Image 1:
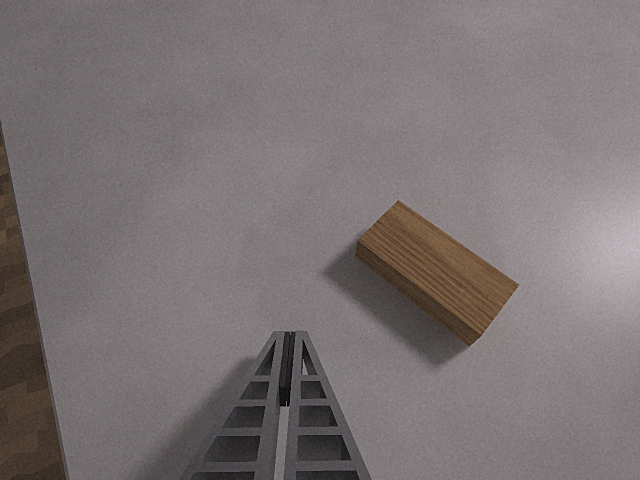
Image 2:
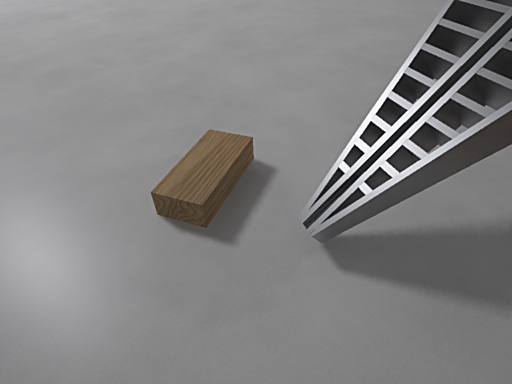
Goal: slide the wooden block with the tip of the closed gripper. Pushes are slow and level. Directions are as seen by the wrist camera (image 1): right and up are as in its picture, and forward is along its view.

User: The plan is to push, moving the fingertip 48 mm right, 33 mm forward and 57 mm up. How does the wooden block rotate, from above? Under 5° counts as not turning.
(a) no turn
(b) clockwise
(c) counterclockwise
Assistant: b
